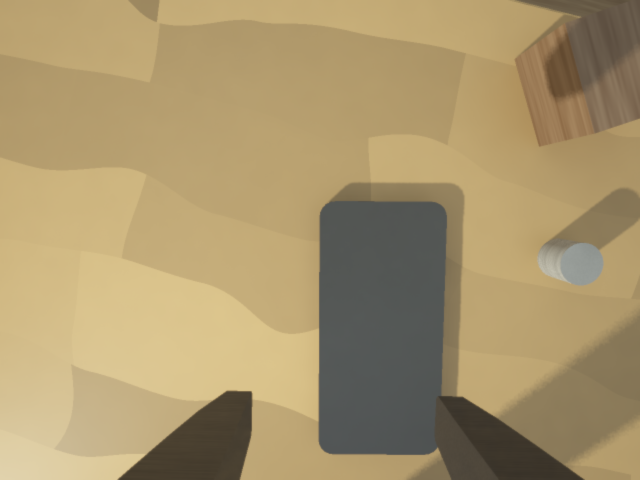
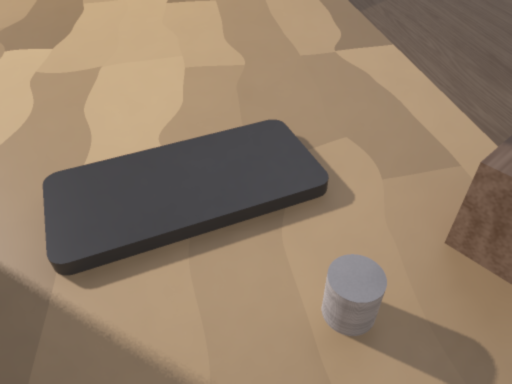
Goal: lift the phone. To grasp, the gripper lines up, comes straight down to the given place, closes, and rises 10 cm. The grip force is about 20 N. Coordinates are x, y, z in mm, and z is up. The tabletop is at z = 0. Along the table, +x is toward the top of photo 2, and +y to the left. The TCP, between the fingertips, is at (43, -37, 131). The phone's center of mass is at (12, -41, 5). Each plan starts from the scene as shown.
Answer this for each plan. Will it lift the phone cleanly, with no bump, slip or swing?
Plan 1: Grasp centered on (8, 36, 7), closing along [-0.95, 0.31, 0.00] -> No.
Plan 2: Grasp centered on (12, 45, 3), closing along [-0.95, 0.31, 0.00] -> No.
